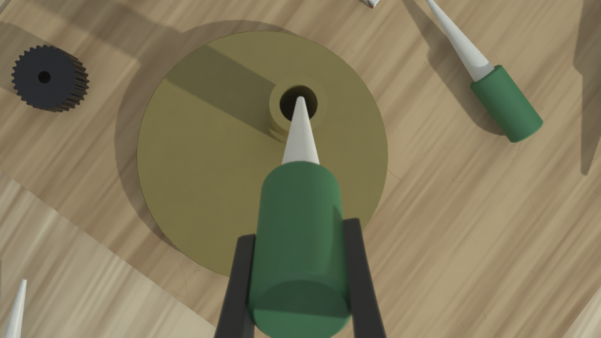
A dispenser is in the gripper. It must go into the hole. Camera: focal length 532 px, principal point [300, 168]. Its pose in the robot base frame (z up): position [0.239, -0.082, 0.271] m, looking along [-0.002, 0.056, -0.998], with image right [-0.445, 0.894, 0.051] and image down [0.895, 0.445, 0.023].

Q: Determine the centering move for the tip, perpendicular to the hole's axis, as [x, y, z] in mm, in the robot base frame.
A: [-0.2, 0.0, 0.0]
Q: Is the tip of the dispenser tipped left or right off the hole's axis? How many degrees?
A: 3° right
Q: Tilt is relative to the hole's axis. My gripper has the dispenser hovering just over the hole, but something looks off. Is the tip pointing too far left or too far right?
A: Too far right.
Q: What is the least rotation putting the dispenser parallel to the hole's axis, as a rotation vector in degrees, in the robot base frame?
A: [12, -29, 0]
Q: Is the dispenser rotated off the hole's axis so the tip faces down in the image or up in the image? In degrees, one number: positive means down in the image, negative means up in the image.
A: -31
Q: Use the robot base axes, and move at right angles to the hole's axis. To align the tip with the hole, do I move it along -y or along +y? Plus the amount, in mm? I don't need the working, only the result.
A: 0.0 mm
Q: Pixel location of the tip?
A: [300, 99]
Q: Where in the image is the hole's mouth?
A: [298, 103]
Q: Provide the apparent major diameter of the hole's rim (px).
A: 38
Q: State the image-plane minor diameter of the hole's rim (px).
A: 38
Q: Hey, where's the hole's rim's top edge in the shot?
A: [298, 84]
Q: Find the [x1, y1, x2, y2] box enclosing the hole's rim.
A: [279, 84, 317, 123]
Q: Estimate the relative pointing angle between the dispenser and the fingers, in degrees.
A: 0
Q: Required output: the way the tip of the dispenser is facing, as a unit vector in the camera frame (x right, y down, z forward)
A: [0.00, -0.54, 0.84]
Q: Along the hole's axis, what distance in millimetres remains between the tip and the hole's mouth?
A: Can't tell exactly from nearly end-on: roughly 10 to 29 mm. A side view would settle it.
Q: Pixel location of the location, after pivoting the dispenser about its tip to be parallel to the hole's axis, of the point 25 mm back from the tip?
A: [305, 89]
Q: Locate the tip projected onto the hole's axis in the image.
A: [300, 99]
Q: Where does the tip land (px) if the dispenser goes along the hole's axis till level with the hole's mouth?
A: [298, 104]
